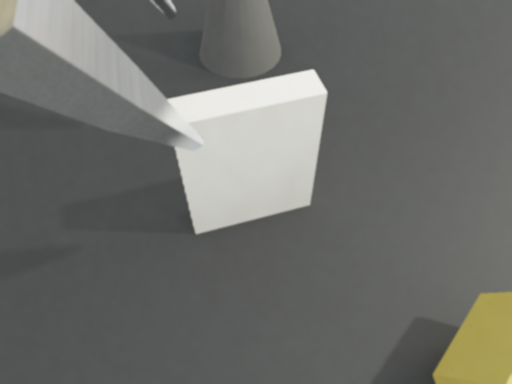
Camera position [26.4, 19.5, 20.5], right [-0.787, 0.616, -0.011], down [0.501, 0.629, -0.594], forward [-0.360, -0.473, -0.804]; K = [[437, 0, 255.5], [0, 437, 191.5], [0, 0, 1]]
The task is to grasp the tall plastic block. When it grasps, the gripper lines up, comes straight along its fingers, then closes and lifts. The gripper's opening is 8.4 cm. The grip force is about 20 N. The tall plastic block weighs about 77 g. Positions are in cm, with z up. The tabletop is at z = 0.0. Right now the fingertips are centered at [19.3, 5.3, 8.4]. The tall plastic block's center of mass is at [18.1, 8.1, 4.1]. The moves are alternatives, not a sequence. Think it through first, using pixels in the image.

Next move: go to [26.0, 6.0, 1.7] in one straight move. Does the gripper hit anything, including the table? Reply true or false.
Path of the gripper's tip: [184, 71] to [97, 242]
Height above the table: 8.4 cm to 1.7 cm
Nothing is in the way.
Answer: false

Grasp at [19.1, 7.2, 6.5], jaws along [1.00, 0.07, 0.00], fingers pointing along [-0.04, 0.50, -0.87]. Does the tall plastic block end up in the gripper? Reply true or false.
Open fingertips: [138, 172] and [284, 82]
Their height above the table: 6.5 cm
Way in: clear.
The fingers overlap it by 2.1 cm from their tips.
They only catch its edge, so the first finger pushes it aside.
Answer: false

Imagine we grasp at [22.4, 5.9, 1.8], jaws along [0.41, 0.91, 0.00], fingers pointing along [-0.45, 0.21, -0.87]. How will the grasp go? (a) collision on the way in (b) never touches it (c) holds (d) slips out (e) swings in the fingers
Open fingertips: [151, 145] and [168, 274]
Their height above the table: 1.8 cm
Way in: clear.
Between the pads: nothing. They close 1.5 cm to the side of it.
Answer: b

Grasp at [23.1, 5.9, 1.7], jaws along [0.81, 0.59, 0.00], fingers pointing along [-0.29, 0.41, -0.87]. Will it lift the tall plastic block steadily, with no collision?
Open fingertips: [109, 282] and [177, 151]
Their height above the table: 1.7 cm
Way in: clear.
Between the pads: nothing. They close 1.7 cm to the side of it.
Answer: No.
